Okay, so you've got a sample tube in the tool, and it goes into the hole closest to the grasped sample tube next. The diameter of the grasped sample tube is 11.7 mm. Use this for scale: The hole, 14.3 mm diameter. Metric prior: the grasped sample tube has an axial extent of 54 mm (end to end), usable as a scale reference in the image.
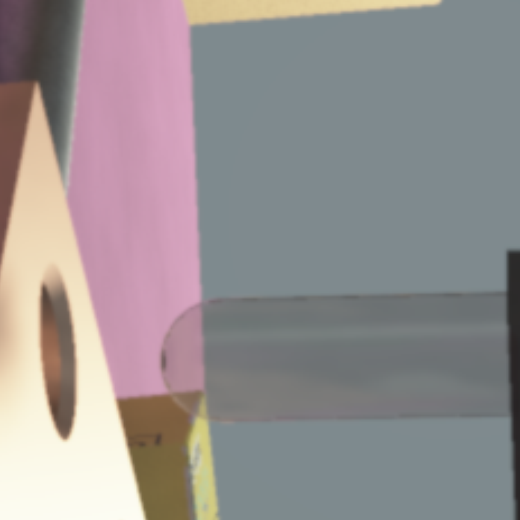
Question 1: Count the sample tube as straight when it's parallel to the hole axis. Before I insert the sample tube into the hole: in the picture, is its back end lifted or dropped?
Dropped

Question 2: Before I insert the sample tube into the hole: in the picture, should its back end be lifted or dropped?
Lifted

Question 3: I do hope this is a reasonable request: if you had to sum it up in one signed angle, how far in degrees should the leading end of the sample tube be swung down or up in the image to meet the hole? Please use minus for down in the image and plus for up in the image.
-4°

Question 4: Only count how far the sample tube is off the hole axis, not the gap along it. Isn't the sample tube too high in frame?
No

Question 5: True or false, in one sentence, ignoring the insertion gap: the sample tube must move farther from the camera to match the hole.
True, it must move farther from the camera.

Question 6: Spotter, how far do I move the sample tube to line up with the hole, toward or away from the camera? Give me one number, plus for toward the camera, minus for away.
-2.0 mm

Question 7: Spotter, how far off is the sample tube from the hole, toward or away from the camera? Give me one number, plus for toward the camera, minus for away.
+2.0 mm

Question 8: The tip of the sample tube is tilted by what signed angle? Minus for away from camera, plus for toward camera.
-6°
